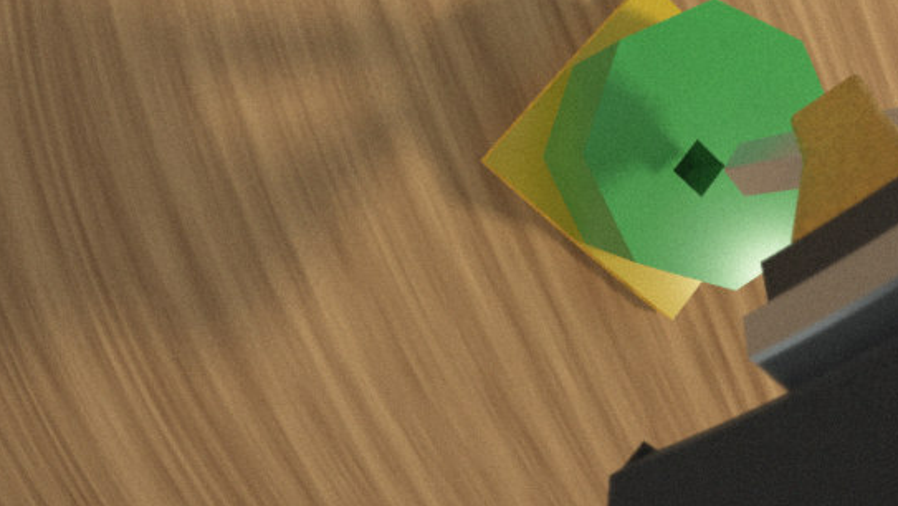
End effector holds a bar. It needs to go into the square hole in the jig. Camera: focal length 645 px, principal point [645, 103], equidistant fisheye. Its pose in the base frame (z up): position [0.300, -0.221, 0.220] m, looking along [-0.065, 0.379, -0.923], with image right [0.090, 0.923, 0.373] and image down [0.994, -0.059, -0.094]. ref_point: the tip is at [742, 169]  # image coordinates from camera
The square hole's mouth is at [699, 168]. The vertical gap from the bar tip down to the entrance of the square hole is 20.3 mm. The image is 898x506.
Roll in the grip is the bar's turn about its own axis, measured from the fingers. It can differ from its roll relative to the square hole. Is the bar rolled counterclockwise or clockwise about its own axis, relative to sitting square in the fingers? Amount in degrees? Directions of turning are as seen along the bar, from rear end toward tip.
3° clockwise
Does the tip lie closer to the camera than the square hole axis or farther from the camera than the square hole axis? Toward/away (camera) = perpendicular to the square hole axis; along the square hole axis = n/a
Farther
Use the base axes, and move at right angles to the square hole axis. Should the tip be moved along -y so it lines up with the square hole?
Yes
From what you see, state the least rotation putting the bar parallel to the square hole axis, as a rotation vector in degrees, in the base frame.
[18, 6, 0]
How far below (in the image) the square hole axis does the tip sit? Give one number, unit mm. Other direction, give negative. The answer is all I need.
+0.4
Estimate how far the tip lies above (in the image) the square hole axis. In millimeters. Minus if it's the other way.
-0.4
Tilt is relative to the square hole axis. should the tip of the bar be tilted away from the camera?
yes
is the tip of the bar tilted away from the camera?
no
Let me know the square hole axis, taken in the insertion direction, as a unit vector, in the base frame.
[0.00, 0.00, -1.00]
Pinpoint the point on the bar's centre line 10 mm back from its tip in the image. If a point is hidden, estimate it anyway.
[773, 164]
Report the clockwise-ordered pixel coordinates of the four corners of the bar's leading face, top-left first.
[739, 141], [760, 169], [745, 197], [723, 169]
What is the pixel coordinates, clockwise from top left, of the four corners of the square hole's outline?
[697, 139], [725, 165], [701, 197], [672, 170]
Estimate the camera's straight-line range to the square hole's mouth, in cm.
17.9 cm
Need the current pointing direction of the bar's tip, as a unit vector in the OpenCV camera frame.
[-0.63, 0.20, 0.75]
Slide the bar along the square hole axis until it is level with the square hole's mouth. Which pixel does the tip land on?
[705, 169]
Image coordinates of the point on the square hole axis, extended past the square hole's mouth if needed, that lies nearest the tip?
[736, 167]
